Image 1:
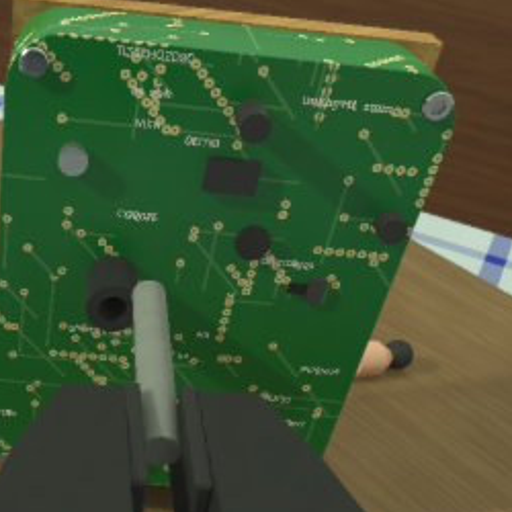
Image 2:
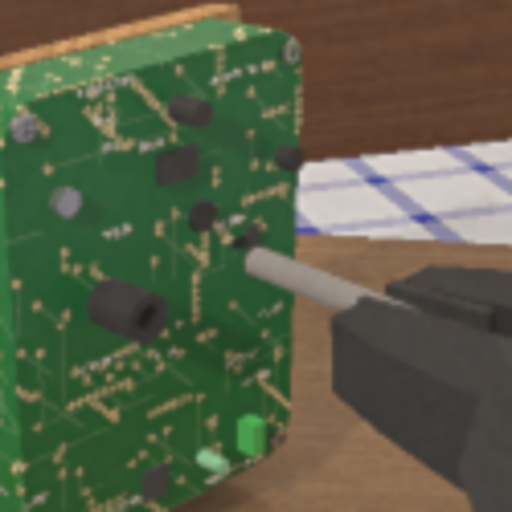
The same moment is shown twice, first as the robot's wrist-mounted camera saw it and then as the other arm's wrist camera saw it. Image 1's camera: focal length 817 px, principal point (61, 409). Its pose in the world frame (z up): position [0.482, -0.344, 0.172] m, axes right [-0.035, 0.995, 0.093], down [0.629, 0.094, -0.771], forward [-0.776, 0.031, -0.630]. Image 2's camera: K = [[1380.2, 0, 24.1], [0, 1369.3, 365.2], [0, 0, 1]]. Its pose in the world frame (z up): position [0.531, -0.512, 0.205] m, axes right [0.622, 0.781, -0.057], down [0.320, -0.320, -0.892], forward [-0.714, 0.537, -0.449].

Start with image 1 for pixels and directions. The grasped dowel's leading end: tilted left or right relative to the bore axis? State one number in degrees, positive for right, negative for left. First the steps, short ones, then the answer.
Leading end at (148, 294)
30 mm back along its center line: (157, 409)
If it were straight, that would be at (158, 403)
The difference has a component of 1.7 px left
At about 7.0 px/mm, that's 1.7 / 7.0 = 0.2 mm
Its tail end leans asin(0.2 / 30) = 0° that way
Answer: 0
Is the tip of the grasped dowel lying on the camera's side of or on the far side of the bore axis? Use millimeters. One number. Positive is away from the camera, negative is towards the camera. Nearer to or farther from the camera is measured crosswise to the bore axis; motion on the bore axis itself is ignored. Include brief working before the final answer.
Image 1: leading end at (148, 294), bore at (112, 309)
Image 2: leading end at (255, 260), bore at (148, 319)
Let g be the gap along the axis, d the offset away from image 1's camera, and s the offset to the right in image 1
s ≈ 7.0 mm
In image 1 it looks -2.4 mm out along the axis: 0.53 g + 0.85 d - 0.03 s = -2.4
In image 2 it looks 14.4 mm out along the axis: 0.75 g + 0.48 d + 0.47 s = 14.4
Solving: g = 27.4 mm, d = -19.7 mm
Answer: -19.7
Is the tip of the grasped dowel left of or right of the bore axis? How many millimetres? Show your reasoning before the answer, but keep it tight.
Leading end at (148, 294), bore at (112, 309)
Gap along the axis ≈ 27.5 mm
Pushed straight in, it lands at (142, 222)
Its miss has a component of 33.9 px right
Scale that way ≈ 4.88 px/mm
Offset = 33.9 / 4.88 = 6.9 mm
Answer: Right, 6.9 mm
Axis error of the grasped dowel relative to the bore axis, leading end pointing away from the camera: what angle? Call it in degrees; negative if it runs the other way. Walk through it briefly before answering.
Leading end at (148, 294)
30 mm back along its center line: (157, 409)
If it were straight, that would be at (158, 403)
The difference has a component of 6.0 px away from the camera
At about 5.41 px/mm, that's 6.0 / 5.41 = 1.1 mm
Its tail end leans asin(1.1 / 30) = 2° that way, so its leading end points towards the camera
Answer: -2
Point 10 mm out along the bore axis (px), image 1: (113, 335)
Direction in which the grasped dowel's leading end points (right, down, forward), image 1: [0.04, -0.66, 0.75]
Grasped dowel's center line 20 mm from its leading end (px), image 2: (335, 292)
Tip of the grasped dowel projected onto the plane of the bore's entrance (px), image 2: (157, 226)
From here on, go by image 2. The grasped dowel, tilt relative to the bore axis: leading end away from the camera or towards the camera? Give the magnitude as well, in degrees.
Towards, 1 degree
